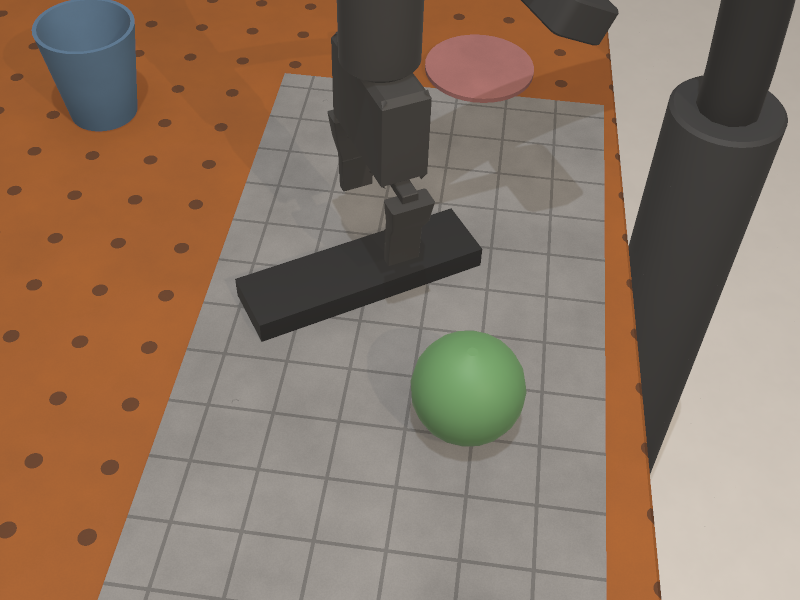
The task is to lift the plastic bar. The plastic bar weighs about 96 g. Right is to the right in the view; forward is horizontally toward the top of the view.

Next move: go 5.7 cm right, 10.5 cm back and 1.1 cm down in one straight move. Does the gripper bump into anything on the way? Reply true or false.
true
